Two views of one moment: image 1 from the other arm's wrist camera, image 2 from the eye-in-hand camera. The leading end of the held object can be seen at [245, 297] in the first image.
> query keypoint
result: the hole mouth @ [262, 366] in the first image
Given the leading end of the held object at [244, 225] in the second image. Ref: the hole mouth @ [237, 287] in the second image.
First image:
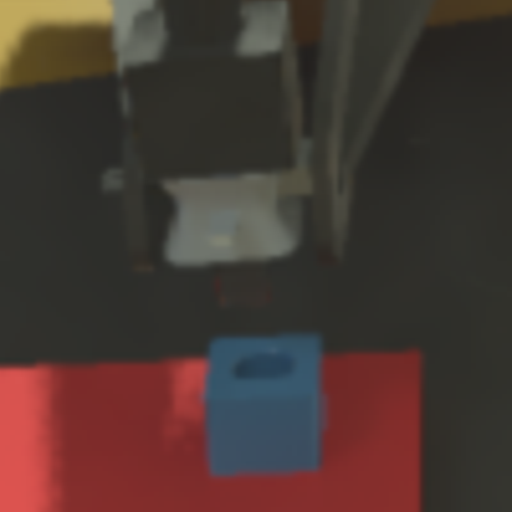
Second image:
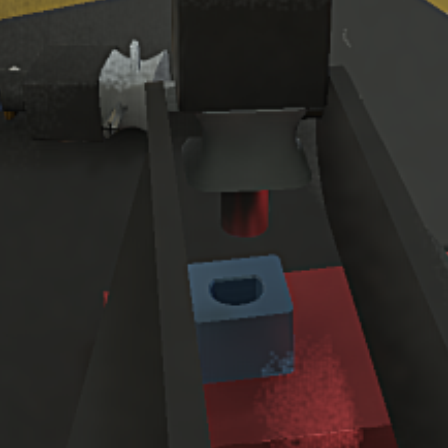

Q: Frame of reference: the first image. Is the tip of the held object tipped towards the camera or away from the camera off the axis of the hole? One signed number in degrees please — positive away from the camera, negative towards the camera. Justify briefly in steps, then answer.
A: Tip at [245, 297]
30 mm back along its center line: [209, 49]
If it were straight, that would be at [227, 45]
The difference has a component of 1.6 px towards the camera
At about 4.09 px/mm, that's 1.6 / 4.09 = 0.4 mm
Its top leans asin(0.4 / 30) = 1° that way, so its tip points away from the camera
Answer: 1
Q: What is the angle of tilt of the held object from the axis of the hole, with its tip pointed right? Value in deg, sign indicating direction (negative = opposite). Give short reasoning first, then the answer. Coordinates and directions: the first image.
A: Tip at [245, 297]
30 mm back along its center line: [209, 49]
If it were straight, that would be at [227, 45]
The difference has a component of 18.4 px left
At about 9.75 px/mm, that's 18.4 / 9.75 = 1.9 mm
Its top leans asin(1.9 / 30) = 4° that way, so its tip points right
Answer: 4
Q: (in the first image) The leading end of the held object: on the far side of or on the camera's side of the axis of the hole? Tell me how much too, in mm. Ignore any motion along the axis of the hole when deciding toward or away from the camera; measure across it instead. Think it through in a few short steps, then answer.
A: The first image: tip at [245, 297], hole at [262, 366]
The second image: tip at [244, 225], hole at [237, 287]
Let g be the gap along the axis, d the offset away from the first image's camera, and s the offset to the right in the first image
s ≈ -1.3 mm
In the first image it looks 7.5 mm out along the axis: 0.85 g + 0.53 d = 7.5
In the second image it looks 7.3 mm out along the axis: 0.8 g - 0.58 d - 0.12 s = 7.3
Solving: g = 8.9 mm, d = -0.1 mm
Answer: 0.1 mm to the camera's side
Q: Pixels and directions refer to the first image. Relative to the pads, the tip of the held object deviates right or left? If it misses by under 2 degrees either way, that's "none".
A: right
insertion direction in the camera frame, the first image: [0.02, 0.93, 0.38]
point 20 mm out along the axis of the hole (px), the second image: [229, 146]
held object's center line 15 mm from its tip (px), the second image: [246, 112]
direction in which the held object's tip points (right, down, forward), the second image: [0.01, 0.92, 0.40]
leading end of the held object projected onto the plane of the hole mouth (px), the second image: [246, 285]
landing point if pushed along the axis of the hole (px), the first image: [251, 368]
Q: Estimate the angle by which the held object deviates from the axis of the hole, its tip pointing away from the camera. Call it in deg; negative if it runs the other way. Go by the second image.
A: -1
